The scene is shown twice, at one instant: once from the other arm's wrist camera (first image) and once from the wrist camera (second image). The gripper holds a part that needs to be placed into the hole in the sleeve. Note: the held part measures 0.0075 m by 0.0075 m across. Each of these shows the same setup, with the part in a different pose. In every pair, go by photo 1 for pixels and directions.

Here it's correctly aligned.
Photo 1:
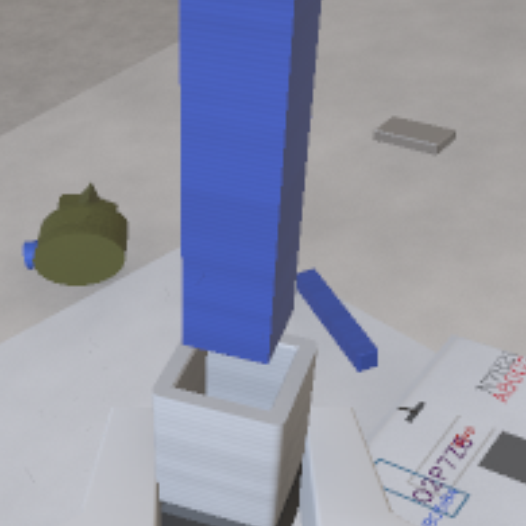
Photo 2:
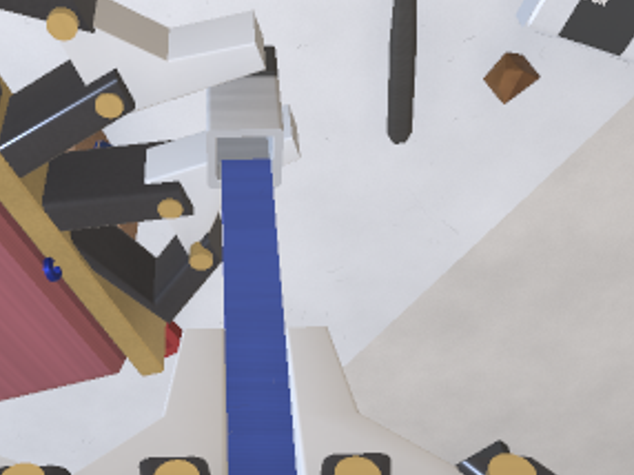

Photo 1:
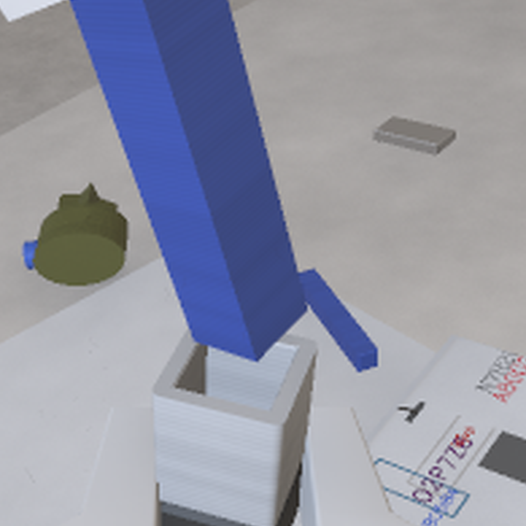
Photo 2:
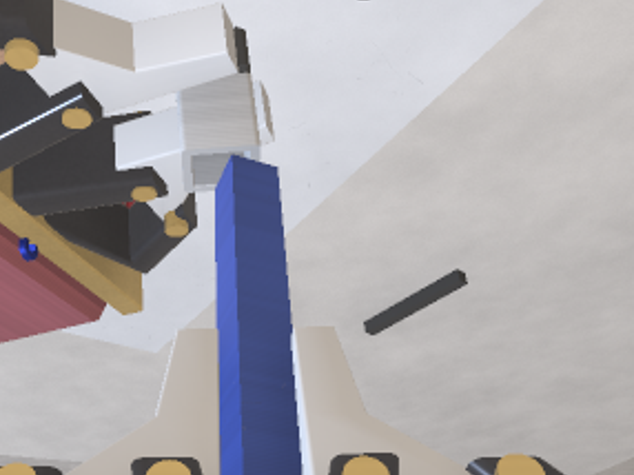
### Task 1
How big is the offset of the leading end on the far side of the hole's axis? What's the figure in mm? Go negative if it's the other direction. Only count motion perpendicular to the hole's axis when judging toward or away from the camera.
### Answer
3.5
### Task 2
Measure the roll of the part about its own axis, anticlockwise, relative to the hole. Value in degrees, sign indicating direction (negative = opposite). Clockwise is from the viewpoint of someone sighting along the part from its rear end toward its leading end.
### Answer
-21.2
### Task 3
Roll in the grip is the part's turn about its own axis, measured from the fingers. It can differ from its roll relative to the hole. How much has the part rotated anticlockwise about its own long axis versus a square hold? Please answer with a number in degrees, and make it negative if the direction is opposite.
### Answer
-21.2
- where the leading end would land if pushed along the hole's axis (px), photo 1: x=250, y=342
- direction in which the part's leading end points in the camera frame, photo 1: [0.28, 0.72, 0.64]

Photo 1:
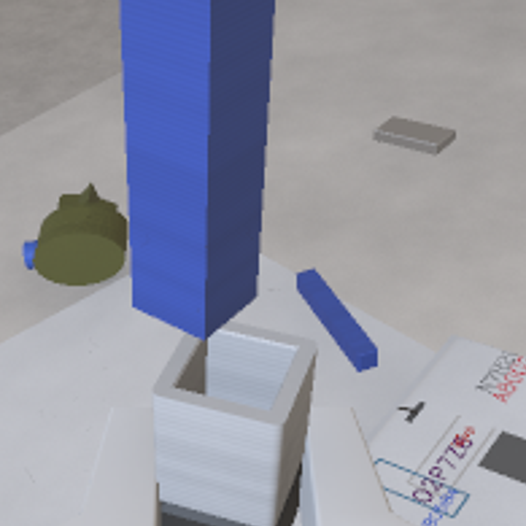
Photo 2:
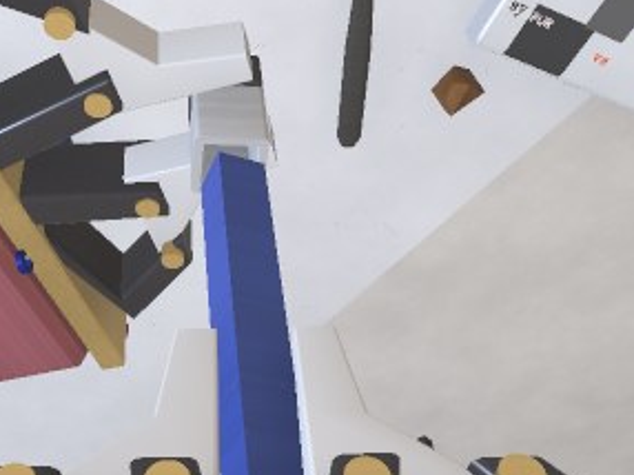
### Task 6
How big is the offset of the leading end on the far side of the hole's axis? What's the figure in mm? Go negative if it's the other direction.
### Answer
0.9
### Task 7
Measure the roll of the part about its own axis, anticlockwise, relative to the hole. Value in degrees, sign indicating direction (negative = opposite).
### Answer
-17.0
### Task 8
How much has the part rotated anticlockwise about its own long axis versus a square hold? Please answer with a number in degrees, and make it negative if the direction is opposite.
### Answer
-22.7
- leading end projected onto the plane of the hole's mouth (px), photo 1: x=194, y=358
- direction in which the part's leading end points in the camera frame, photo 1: [-0.01, 0.74, 0.67]

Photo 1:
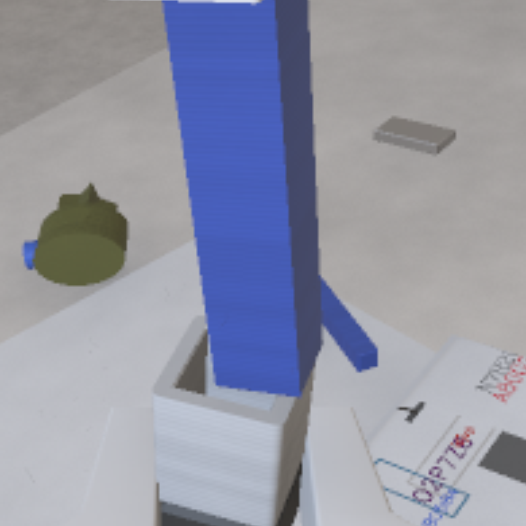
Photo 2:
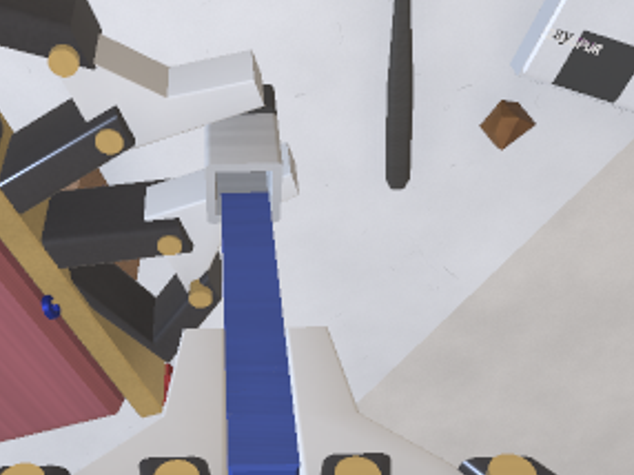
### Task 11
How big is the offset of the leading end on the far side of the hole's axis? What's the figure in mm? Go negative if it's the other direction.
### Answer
-0.6
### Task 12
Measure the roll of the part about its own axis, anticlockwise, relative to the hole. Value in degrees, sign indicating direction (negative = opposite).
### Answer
0.0
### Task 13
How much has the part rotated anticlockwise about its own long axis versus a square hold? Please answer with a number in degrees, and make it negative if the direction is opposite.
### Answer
0.0
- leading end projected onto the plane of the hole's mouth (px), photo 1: x=270, y=373
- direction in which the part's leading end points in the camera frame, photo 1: [0.12, 0.75, 0.65]

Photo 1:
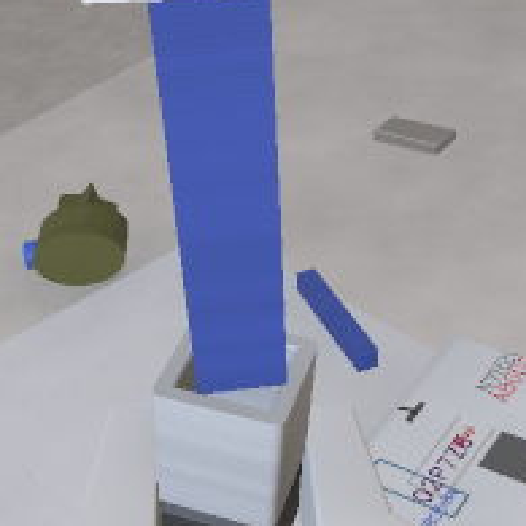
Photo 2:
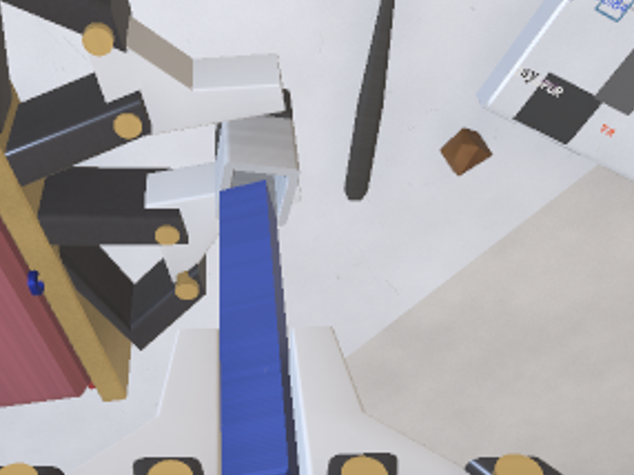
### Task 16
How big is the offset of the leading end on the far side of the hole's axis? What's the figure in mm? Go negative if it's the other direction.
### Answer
-1.5
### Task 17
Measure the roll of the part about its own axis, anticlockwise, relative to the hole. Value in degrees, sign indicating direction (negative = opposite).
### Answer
23.8
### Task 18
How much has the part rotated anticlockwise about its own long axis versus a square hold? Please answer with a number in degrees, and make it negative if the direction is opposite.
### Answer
15.0
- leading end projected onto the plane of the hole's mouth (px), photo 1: x=237, y=377
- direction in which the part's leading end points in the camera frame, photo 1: [0.10, 0.73, 0.67]
